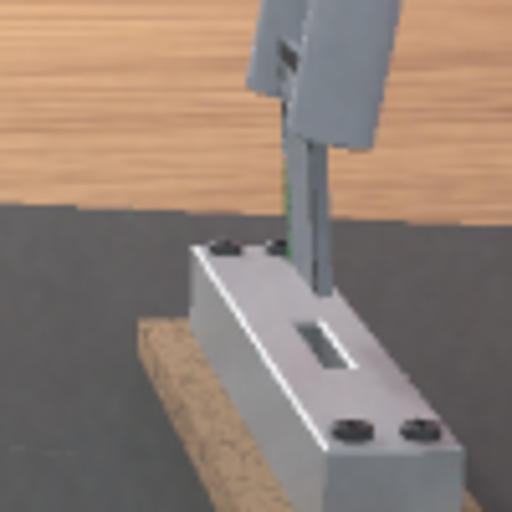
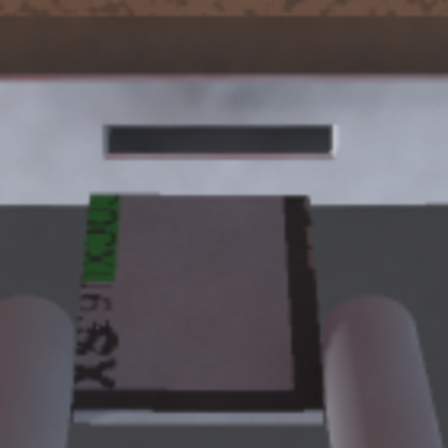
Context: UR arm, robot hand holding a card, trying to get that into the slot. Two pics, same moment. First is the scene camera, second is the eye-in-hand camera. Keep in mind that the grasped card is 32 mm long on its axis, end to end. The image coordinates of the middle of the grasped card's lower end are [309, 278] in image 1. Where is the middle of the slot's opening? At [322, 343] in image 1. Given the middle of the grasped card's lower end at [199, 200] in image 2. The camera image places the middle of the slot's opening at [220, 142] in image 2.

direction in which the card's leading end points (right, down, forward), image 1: [-0.02, 0.94, 0.34]
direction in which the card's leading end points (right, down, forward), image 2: [0.00, -0.55, 0.83]

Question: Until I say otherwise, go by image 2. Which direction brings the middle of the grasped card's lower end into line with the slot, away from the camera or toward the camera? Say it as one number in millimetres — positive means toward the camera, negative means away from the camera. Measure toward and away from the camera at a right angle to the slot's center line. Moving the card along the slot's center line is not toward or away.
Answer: 2

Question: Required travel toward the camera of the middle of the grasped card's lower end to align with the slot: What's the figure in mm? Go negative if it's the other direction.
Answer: 2
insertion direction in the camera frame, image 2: [0.00, -0.49, 0.87]

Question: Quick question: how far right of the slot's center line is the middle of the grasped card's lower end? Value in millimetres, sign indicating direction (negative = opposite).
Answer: -2

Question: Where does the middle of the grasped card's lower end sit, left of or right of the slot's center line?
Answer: left
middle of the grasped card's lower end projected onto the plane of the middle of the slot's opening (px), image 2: [199, 154]
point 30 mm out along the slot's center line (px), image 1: [330, 133]
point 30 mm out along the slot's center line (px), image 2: [223, 312]
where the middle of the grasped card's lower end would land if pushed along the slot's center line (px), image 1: [307, 339]
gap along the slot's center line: 9 mm
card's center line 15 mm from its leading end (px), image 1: [305, 173]
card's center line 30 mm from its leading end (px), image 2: [198, 402]

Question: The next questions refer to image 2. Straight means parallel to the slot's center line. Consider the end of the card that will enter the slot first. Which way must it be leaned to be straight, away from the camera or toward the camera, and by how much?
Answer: Away from the camera, 4.1°

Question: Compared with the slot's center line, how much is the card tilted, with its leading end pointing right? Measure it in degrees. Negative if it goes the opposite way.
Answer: 0.3
